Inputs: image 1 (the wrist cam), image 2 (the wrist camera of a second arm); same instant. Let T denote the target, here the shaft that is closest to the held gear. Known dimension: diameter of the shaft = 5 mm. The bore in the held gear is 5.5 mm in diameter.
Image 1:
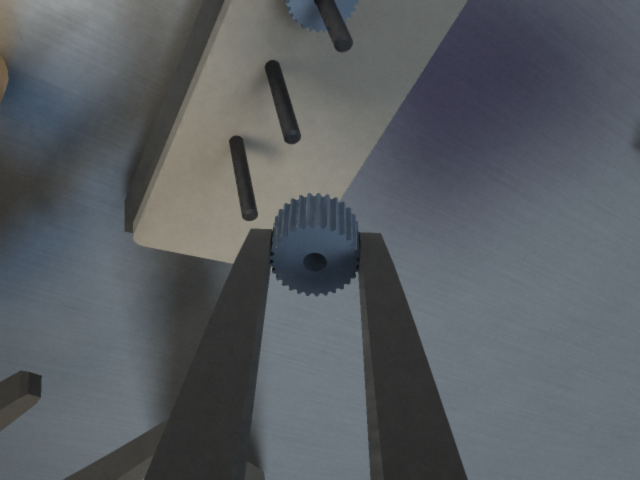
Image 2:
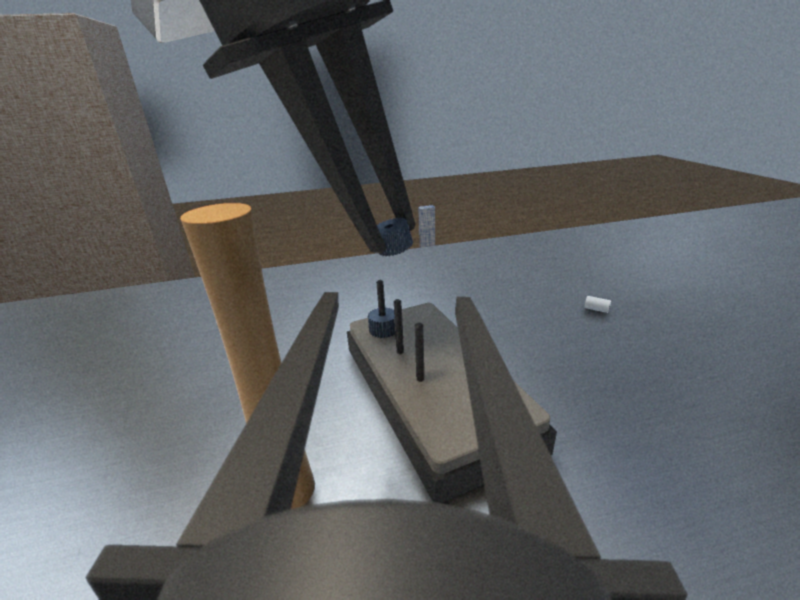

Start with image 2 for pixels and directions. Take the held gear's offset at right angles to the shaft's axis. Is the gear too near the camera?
Yes
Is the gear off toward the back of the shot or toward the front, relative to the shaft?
Toward the front
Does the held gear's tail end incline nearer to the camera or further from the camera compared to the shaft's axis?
Nearer
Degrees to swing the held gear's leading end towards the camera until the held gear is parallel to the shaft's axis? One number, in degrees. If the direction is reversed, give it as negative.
3
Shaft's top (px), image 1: (293, 139)
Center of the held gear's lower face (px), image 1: (315, 228)
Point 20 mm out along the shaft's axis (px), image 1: (305, 184)
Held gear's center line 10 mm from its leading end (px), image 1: (315, 253)
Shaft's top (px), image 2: (397, 300)
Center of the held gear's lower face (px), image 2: (395, 247)
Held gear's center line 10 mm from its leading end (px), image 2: (390, 231)
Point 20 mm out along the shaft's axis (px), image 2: (395, 270)
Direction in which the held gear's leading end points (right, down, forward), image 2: [0.29, 0.81, 0.51]
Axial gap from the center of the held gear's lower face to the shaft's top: 35 mm
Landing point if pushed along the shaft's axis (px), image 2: (398, 301)
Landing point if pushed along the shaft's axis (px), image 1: (291, 143)
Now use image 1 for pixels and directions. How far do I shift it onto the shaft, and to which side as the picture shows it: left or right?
1 mm to the right
